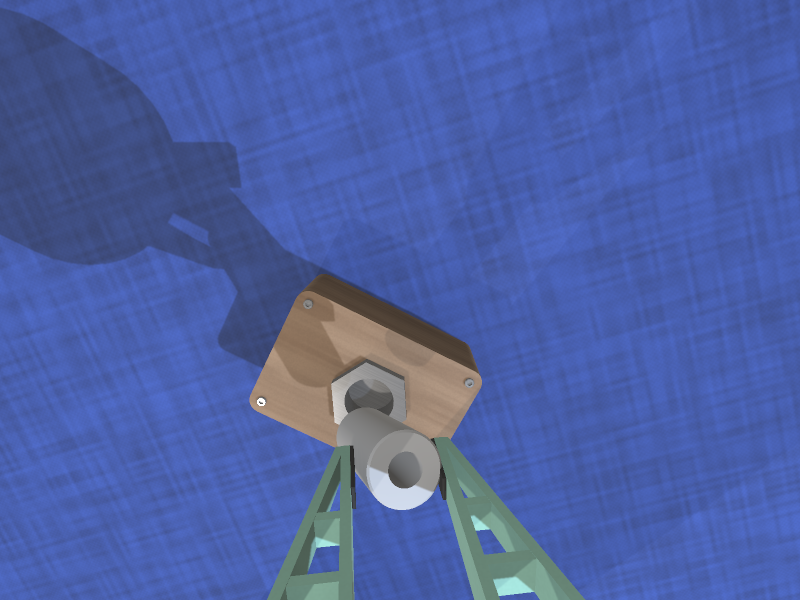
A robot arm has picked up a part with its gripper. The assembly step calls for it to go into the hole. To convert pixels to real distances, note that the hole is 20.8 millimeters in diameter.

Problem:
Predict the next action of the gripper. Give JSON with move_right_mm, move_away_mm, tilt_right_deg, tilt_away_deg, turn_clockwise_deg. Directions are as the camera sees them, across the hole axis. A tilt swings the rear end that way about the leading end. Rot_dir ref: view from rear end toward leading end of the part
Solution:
{"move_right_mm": -0.7, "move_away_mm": 0.8, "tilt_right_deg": -13, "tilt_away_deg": 21, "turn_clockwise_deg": 0}
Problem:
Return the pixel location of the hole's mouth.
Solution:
x=369, y=401
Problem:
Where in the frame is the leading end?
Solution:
x=364, y=436
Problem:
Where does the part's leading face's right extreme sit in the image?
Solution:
x=392, y=440
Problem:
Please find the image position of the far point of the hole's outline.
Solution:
x=365, y=424
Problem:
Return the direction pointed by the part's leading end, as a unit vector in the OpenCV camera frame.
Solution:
[-0.27, 0.09, 0.96]
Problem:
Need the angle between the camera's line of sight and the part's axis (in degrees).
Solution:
15°
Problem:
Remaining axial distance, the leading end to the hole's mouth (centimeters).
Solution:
3.06 cm
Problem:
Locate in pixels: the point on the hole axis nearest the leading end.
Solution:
x=362, y=438
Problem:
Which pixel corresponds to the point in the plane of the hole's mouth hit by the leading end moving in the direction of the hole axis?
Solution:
x=371, y=400
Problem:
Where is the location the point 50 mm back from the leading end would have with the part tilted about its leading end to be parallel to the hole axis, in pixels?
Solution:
x=348, y=530
